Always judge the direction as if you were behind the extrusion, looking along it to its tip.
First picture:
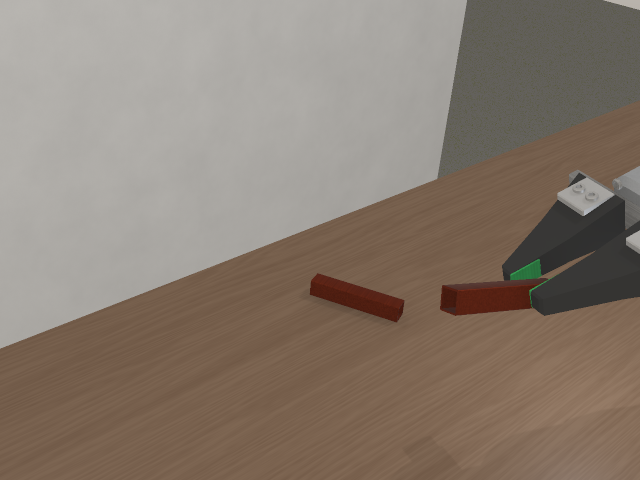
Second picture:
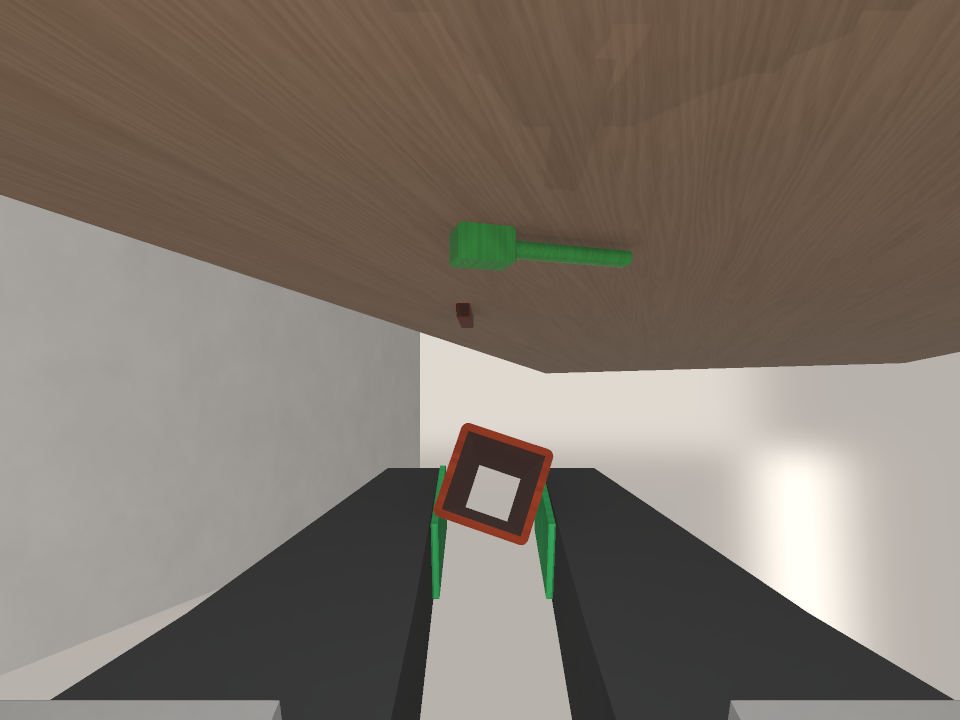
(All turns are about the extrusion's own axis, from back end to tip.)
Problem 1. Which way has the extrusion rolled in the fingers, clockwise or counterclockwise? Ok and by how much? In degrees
clockwise, 19°
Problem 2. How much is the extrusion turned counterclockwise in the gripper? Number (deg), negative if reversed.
-19
